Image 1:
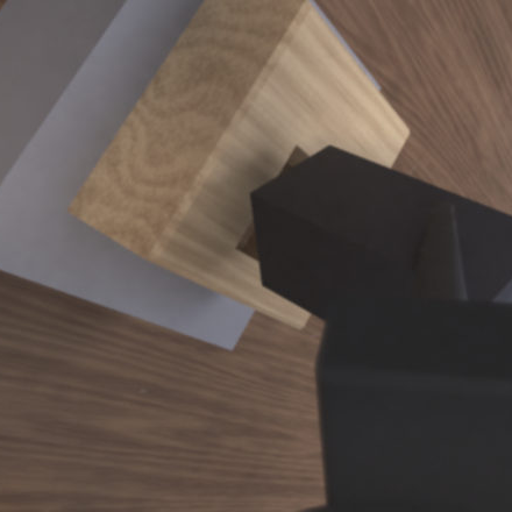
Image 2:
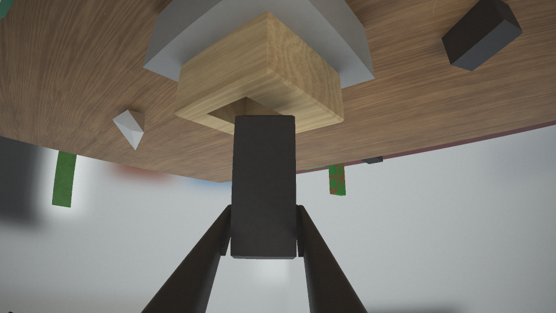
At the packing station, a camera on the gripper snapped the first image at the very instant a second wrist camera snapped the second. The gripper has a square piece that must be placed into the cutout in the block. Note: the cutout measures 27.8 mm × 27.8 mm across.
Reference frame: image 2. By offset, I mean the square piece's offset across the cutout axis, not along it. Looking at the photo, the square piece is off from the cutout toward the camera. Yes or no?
Yes
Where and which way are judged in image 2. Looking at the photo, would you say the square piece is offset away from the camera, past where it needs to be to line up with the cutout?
No
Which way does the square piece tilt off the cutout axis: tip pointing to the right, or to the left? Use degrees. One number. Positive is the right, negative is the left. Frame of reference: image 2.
0.6
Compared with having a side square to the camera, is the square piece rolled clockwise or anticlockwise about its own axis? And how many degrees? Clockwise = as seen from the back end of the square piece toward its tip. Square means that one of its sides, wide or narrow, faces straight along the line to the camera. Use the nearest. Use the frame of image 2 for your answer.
2.8° anticlockwise
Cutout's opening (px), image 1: (296, 217)
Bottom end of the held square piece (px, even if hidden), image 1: (292, 212)
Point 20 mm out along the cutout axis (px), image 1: (358, 246)
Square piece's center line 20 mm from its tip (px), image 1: (362, 245)
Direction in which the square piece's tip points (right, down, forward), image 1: [-0.80, -0.31, 0.52]
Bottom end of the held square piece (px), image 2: (266, 124)
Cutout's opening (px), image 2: (245, 114)
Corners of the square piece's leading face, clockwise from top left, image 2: (238, 115), (291, 115), (289, 132), (244, 132)
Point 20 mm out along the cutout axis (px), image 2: (244, 153)
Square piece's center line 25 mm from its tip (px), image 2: (265, 180)
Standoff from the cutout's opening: 9 mm
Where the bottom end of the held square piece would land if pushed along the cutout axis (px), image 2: (266, 105)
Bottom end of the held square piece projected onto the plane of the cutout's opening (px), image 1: (263, 198)
